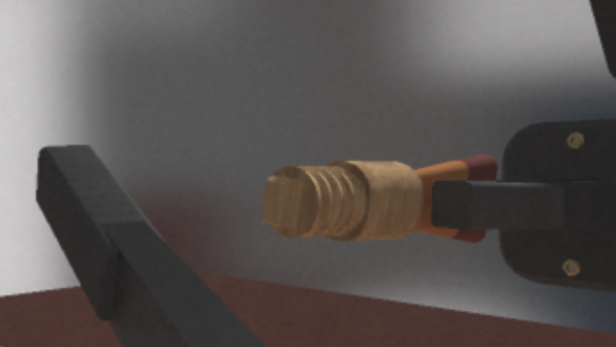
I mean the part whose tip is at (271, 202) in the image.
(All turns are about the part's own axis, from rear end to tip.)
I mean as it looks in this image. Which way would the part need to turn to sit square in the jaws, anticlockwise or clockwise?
anticlockwise
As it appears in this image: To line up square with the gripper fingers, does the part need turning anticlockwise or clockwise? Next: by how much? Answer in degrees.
anticlockwise, 9 degrees
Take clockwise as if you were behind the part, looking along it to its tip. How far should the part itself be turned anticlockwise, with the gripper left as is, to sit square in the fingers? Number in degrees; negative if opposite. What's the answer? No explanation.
-9
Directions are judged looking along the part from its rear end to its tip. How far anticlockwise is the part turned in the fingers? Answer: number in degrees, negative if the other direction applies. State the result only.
9
